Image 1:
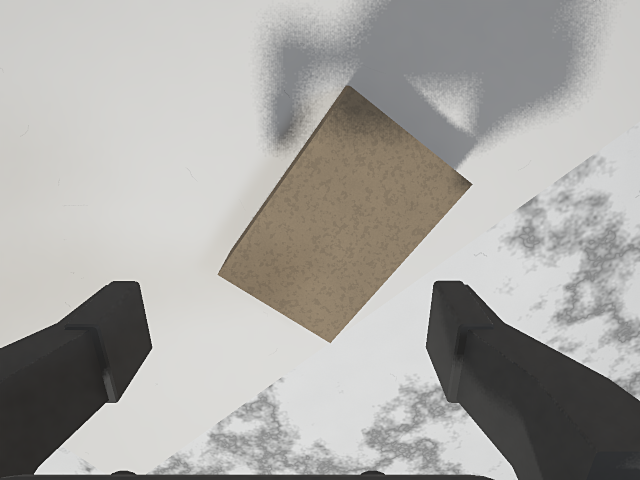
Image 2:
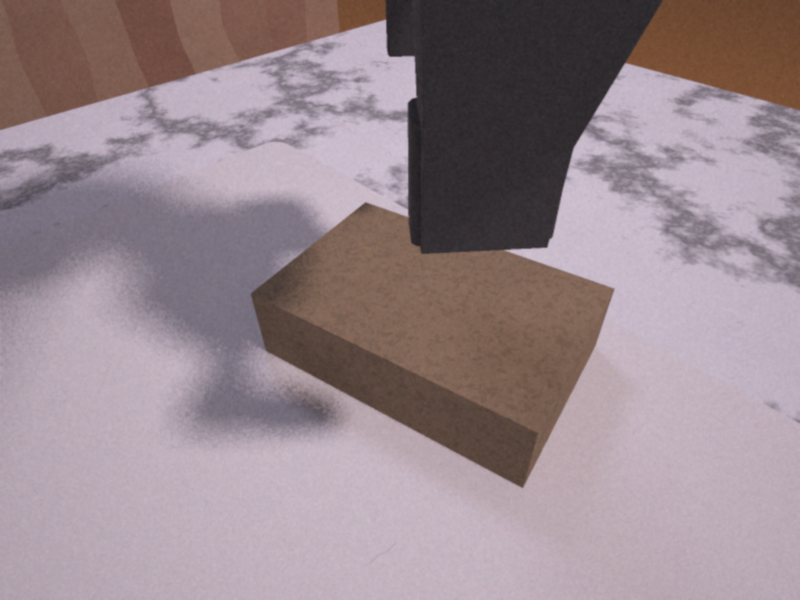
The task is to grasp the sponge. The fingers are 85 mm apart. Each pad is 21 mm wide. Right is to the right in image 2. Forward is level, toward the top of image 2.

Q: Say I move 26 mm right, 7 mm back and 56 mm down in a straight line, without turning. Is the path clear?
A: Yes
